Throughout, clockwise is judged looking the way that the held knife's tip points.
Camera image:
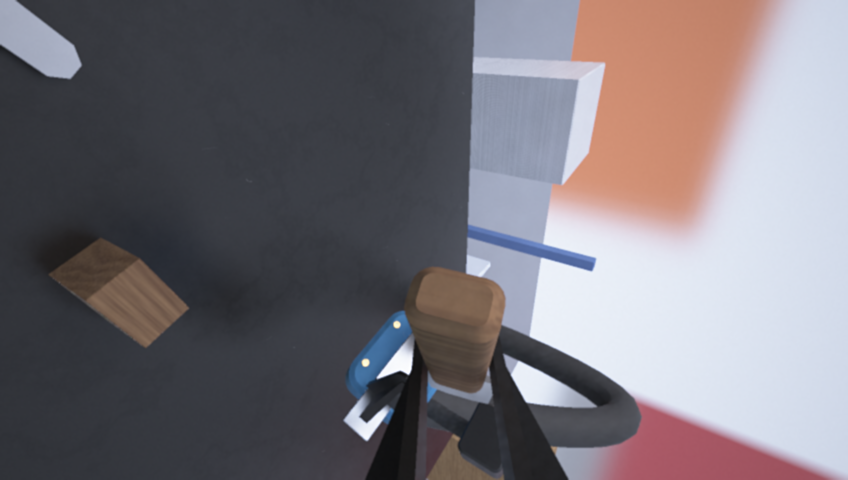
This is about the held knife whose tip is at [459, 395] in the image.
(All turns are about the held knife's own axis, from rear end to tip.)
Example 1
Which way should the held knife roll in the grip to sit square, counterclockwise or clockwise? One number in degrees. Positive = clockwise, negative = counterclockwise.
-17
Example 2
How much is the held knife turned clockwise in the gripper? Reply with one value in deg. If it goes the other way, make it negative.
+17
